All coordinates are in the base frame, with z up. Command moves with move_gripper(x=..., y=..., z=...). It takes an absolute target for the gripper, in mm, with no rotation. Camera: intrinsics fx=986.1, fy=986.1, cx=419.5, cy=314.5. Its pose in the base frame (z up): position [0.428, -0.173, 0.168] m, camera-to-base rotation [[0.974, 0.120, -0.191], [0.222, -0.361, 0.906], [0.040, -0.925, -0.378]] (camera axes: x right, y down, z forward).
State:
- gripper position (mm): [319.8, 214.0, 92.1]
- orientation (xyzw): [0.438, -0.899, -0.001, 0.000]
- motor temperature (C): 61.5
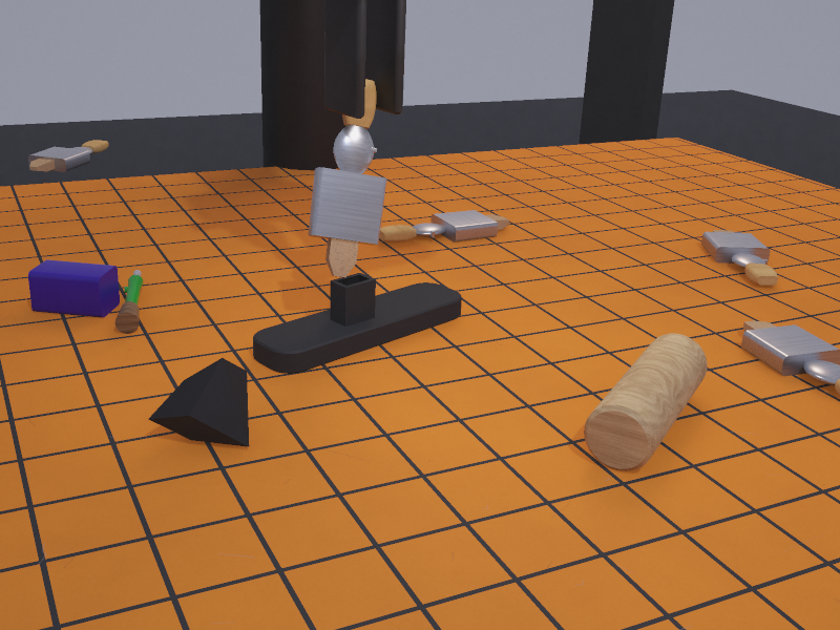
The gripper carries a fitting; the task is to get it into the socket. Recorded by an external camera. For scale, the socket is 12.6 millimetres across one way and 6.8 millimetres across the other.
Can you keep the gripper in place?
move_gripper(x=319.8, y=214.0, z=92.1)
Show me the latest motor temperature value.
61.5 C
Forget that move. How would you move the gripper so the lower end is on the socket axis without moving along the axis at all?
move_gripper(x=323.8, y=220.8, z=92.1)
